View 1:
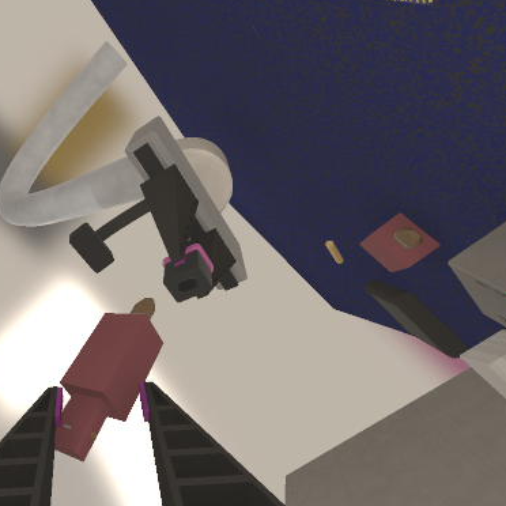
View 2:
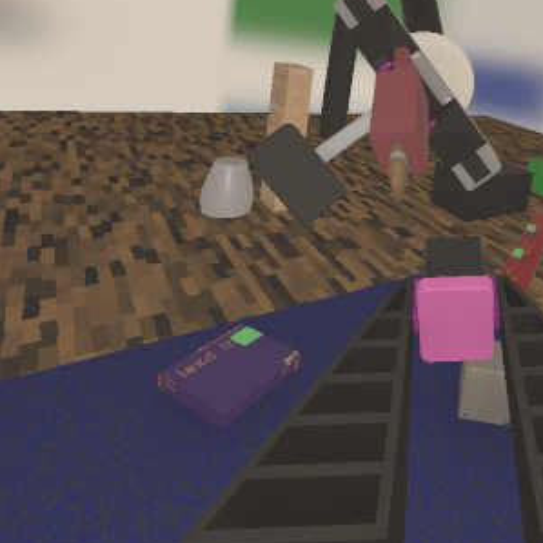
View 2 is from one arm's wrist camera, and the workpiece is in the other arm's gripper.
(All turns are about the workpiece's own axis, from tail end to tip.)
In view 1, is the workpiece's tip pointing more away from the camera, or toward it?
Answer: Away
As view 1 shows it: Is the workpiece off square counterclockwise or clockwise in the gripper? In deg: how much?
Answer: 31° counterclockwise
